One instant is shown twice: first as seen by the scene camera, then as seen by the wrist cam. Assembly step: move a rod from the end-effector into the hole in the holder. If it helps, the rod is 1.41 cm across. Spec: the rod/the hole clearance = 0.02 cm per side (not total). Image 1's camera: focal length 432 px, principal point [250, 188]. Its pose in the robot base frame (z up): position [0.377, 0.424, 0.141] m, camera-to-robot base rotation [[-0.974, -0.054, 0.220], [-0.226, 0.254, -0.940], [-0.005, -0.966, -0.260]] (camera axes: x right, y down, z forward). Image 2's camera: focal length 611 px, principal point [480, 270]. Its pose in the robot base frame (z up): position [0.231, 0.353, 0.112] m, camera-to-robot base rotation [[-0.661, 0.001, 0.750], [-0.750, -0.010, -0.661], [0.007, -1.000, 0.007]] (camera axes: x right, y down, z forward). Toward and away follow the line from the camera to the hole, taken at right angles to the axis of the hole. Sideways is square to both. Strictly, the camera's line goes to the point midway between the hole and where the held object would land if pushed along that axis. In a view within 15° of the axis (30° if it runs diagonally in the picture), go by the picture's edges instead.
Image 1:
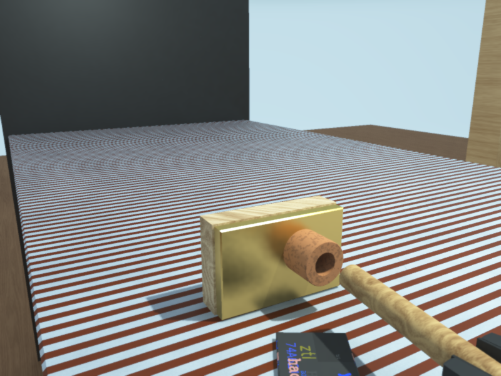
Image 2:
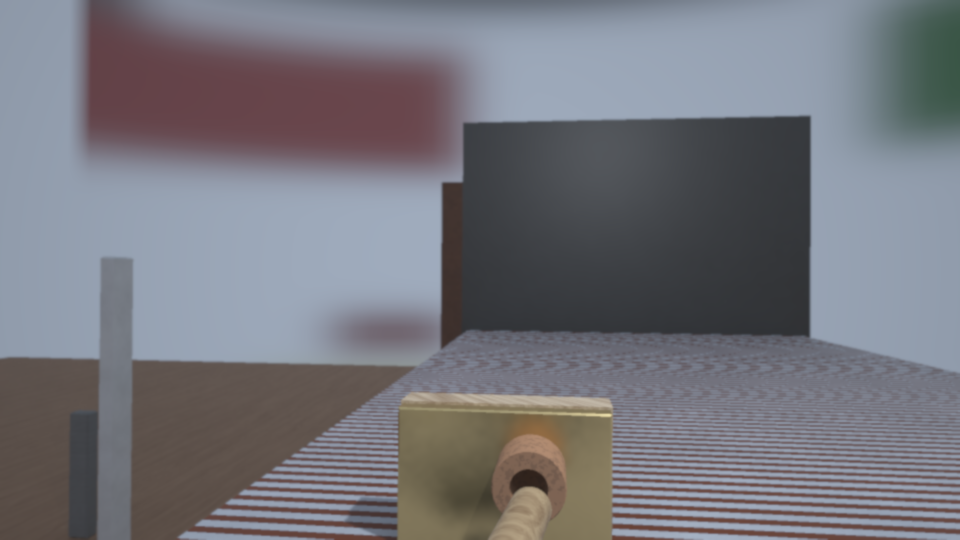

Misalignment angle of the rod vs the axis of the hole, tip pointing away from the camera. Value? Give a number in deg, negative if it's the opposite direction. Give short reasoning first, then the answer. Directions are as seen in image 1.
Tip at [350, 276]
50 mm back along its center line: [415, 324]
If it were straight, that would be at [426, 321]
The difference has a component of 7.1 px closer to the camera
At about 1.35 px/mm, that's 7.1 / 1.35 = 5.3 mm
Its rear end leans asin(5.3 / 50) = 6° that way, so its tip points farther from the camera
Answer: 6
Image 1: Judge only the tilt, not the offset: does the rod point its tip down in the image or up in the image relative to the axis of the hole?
Up
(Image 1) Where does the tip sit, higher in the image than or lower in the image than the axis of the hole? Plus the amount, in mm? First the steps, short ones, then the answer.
Tip at [350, 276], hole at [325, 264]
Gap along the axis ≈ 19.6 mm
Pushed straight in, it lands at [327, 262]
Its miss has a component of 2.3 px up in the image
Scale that way ≈ 1.73 px/mm
Offset = 2.3 / 1.73 = 1.3 mm
Answer: Higher, 1.3 mm
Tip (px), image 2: [530, 508]
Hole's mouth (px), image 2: [528, 488]
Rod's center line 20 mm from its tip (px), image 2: [519, 532]
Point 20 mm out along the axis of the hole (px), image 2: [525, 509]
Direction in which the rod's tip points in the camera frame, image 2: [0.25, 0.01, 0.97]
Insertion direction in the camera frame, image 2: [0.12, 0.01, 0.99]
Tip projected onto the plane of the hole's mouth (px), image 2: [533, 487]
